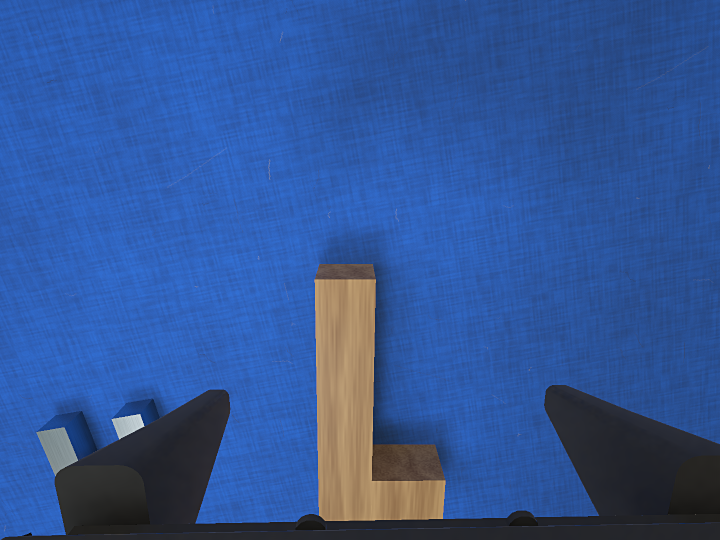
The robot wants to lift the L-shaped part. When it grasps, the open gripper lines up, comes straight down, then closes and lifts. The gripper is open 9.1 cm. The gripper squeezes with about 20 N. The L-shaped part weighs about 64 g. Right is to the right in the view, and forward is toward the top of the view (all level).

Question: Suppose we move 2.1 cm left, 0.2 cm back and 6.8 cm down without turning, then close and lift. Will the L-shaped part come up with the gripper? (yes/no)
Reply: yes

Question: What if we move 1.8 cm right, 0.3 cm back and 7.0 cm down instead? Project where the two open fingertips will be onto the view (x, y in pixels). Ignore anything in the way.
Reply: [314, 321] and [516, 319]

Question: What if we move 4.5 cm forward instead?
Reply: [216, 246] and [564, 243]

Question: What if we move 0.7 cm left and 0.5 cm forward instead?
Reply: [202, 385] and [521, 381]

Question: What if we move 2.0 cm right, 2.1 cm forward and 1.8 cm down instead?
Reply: [305, 310] and [590, 307]

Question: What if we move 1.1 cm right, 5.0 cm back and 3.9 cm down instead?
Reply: [293, 456] and [516, 452]

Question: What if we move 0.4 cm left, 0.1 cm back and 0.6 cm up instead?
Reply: [208, 416] and [537, 411]
